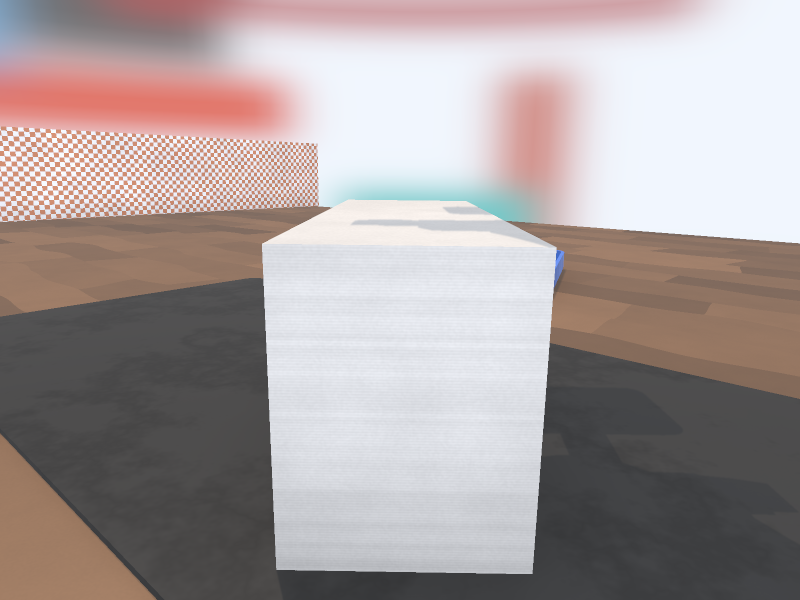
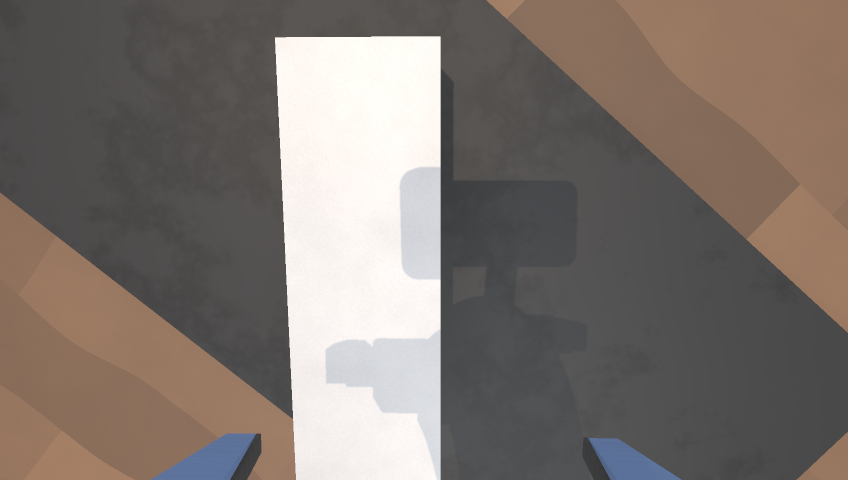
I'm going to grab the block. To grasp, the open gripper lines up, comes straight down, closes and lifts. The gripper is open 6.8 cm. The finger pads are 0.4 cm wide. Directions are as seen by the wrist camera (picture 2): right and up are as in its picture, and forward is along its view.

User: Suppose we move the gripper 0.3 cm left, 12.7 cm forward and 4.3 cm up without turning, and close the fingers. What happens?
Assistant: A finger hits the block on the way in.

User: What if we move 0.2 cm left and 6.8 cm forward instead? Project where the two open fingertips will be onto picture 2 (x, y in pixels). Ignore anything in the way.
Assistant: (314, 370) and (520, 372)

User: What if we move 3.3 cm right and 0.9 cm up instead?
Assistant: (418, 399) and (739, 403)

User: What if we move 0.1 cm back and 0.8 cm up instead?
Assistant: (262, 406) and (585, 410)

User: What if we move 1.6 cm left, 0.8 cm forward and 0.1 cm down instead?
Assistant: (199, 434) and (501, 438)
